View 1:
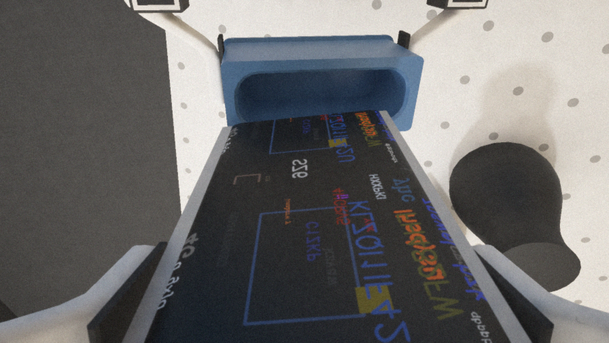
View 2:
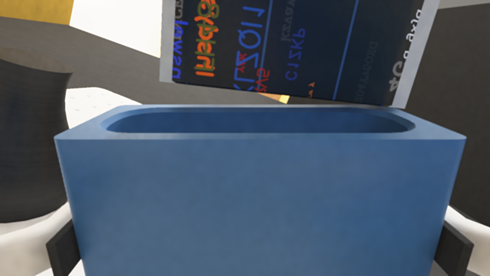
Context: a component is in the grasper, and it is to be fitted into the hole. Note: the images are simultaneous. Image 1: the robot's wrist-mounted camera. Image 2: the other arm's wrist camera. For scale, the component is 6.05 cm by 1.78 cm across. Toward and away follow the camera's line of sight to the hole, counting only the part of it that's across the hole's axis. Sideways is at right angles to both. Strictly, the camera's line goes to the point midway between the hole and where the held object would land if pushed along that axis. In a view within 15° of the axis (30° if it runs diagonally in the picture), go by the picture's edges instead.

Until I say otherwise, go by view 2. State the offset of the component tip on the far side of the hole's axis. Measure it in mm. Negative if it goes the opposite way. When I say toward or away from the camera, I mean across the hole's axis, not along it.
14

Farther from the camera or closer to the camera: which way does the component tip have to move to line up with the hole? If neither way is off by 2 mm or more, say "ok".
closer

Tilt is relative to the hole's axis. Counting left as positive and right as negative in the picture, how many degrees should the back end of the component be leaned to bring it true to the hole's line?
7°

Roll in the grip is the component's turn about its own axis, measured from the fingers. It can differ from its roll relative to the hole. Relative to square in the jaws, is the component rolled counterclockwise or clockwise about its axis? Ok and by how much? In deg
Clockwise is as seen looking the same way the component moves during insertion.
6 degrees counterclockwise

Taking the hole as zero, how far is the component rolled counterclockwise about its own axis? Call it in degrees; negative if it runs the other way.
6
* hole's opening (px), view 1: (324, 99)
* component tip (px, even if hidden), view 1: (307, 138)
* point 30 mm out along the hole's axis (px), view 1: (344, 134)
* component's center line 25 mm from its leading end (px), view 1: (309, 173)
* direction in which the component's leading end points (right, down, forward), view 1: [-0.01, -0.51, 0.86]
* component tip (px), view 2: (279, 89)
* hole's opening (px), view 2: (256, 117)
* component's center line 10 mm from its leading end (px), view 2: (286, 49)
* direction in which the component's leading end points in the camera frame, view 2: [-0.13, 0.94, 0.32]
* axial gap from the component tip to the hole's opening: 4 mm
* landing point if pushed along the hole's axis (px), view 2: (279, 105)
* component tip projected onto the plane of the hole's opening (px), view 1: (305, 133)
